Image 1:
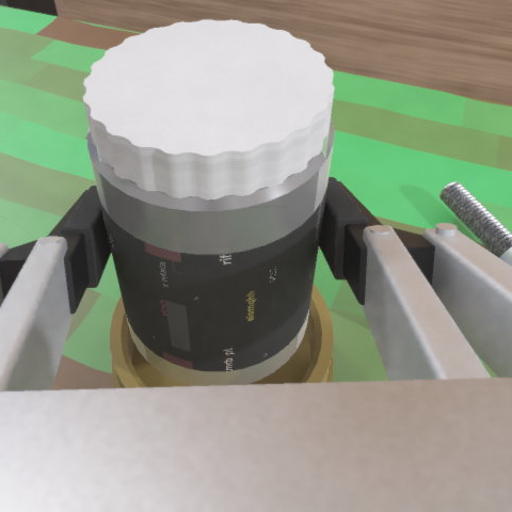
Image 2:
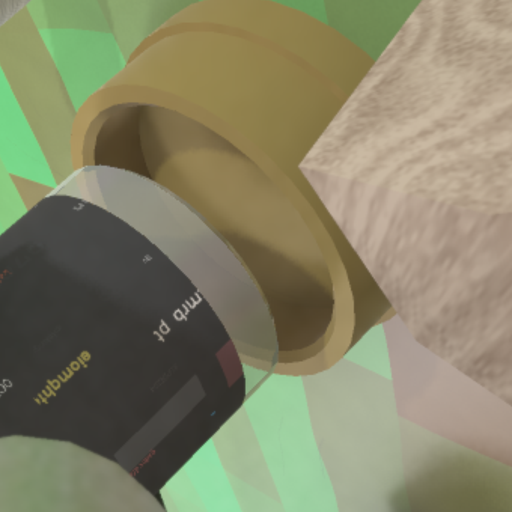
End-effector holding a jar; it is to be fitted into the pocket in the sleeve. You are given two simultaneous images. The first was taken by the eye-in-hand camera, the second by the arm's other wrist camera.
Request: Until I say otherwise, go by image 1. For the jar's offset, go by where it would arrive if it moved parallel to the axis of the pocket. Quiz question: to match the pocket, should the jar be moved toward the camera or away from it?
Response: Away from it

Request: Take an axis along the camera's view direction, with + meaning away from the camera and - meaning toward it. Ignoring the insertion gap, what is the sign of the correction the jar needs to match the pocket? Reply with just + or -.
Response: +

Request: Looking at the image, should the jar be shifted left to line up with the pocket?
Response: No
